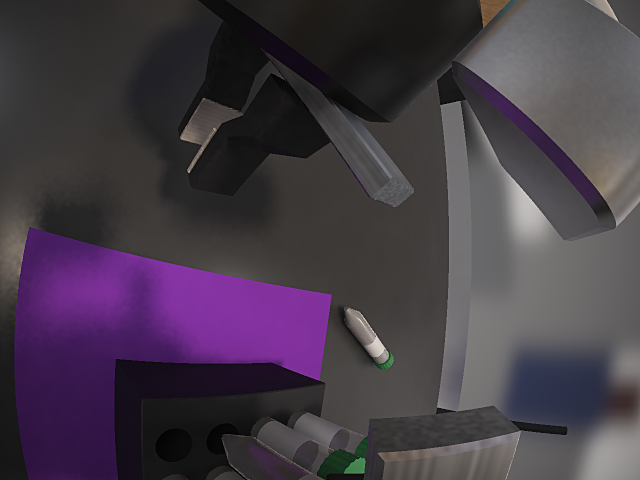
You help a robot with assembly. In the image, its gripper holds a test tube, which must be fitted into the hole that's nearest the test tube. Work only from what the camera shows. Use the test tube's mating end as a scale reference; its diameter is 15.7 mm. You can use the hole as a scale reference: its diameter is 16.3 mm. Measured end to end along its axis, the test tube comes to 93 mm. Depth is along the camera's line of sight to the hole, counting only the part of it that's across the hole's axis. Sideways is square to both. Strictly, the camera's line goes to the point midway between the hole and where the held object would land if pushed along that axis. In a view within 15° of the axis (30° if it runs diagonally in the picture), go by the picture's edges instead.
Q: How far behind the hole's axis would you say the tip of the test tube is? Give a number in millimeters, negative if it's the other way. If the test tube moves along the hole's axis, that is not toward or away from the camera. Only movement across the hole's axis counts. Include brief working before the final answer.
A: Tip at (225, 437), hole at (222, 439)
Gap along the axis ≈ 2.4 mm
Pushed straight in, it lands at (222, 435)
Its miss has a component of 2.9 px toward the viewer
Scale that way ≈ 1.72 px/mm
Offset = 2.9 / 1.72 = 1.7 mm
=> -1.7
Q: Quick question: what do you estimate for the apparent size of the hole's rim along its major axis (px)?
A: 35
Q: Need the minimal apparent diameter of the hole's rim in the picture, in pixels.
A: 28
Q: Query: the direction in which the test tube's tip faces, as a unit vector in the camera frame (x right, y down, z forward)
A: [-0.74, 0.03, 0.67]
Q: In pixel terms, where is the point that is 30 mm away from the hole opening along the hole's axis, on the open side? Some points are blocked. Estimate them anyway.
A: (267, 473)
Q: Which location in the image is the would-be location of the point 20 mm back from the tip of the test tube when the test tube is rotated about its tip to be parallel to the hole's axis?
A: (254, 459)
